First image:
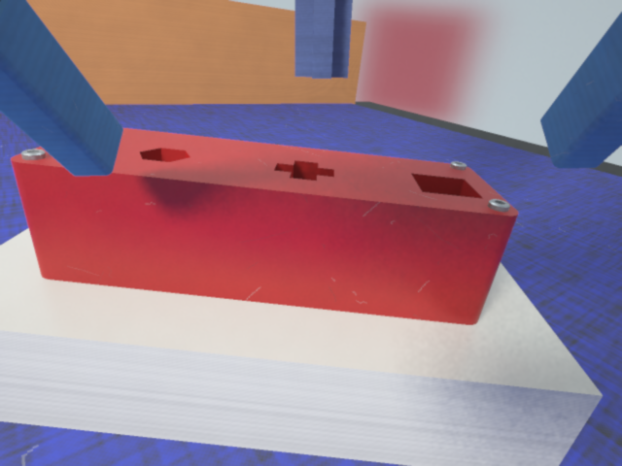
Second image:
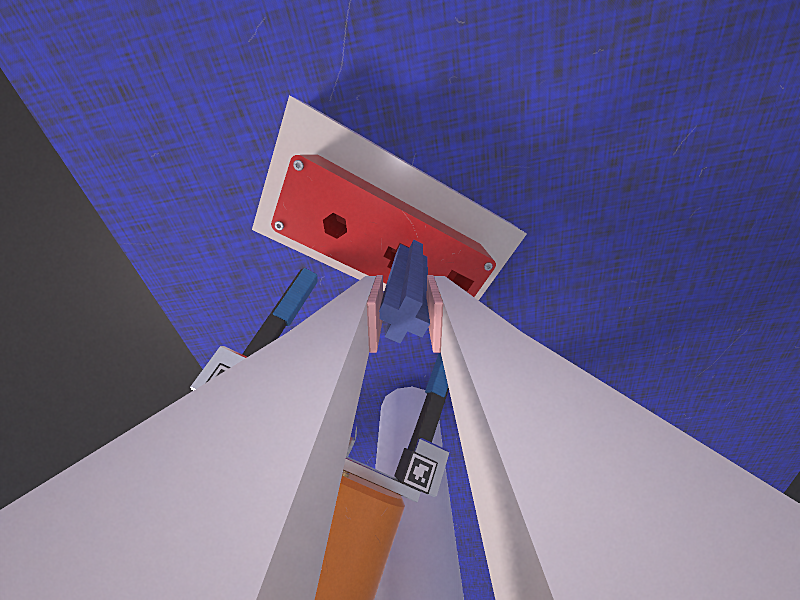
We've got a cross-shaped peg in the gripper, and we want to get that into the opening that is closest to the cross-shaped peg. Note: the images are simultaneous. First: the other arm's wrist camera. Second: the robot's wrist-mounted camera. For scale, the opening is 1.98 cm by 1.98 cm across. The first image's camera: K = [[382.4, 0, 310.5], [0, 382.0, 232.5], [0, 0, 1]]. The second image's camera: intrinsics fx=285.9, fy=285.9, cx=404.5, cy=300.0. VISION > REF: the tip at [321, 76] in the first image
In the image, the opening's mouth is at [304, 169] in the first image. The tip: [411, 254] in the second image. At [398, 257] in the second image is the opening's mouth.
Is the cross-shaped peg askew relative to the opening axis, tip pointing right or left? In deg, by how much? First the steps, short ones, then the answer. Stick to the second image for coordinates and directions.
Tip at [411, 254]
50 mm back along its center line: [407, 287]
If it were straight, that would be at [414, 291]
The difference has a component of 7.0 px left
At about 2.31 px/mm, that's 7.0 / 2.31 = 3.0 mm
Its rear end leans asin(3.0 / 50) = 3° that way, so its tip points right
Answer: right, 3 degrees
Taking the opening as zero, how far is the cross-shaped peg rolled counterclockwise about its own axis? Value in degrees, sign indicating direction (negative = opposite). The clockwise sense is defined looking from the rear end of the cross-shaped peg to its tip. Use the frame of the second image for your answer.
+3
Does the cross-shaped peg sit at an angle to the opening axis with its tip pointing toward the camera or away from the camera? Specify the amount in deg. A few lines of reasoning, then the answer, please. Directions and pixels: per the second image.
Tip at [411, 254]
50 mm back along its center line: [407, 287]
If it were straight, that would be at [414, 291]
The difference has a component of 4.6 px toward the camera
At about 2.09 px/mm, that's 4.6 / 2.09 = 2.2 mm
Its rear end leans asin(2.2 / 50) = 3° that way, so its tip points away from the camera
Answer: away, 3 degrees
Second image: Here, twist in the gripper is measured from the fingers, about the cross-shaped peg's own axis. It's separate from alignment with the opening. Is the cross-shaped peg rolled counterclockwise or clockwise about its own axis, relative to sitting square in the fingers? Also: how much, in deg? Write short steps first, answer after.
Across its tip, its midline runs from [398, 248] to [424, 261]
Square in the fingers, that would run from [397, 254] to [426, 255]
So it's rolled about 25° clockwise
Answer: clockwise, 25 degrees
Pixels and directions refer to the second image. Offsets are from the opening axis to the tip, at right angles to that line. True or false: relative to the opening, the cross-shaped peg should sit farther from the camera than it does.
True
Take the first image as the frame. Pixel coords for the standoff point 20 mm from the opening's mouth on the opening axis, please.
[310, 108]
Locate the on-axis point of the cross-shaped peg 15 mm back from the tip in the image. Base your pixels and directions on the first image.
[322, 25]
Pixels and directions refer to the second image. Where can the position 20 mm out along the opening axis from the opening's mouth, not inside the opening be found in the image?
[398, 268]
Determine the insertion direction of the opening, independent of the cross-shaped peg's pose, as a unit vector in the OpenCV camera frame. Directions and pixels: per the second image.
[0.00, -0.46, 0.89]
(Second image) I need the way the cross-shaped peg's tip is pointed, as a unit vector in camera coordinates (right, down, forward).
[0.06, -0.42, 0.90]
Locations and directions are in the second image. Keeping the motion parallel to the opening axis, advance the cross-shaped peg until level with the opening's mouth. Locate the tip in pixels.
[410, 241]
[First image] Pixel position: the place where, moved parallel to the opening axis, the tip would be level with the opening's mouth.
[312, 159]
